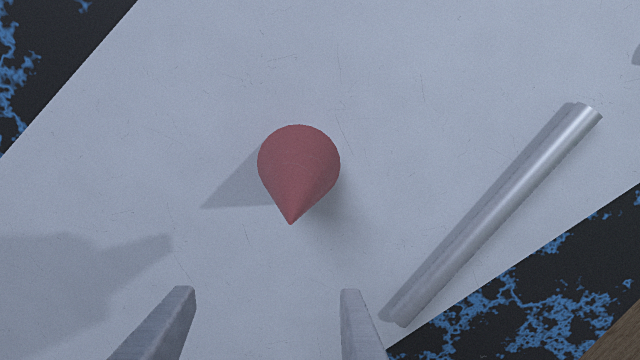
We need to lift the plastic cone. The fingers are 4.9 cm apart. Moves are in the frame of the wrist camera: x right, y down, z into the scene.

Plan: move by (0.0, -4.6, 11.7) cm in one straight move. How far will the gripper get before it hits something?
About 10.5 cm

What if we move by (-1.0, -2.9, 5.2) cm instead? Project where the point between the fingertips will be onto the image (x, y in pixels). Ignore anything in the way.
(260, 205)

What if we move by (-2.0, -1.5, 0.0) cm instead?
(208, 255)

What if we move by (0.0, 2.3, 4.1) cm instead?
(279, 323)

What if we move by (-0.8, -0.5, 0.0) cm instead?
(244, 285)
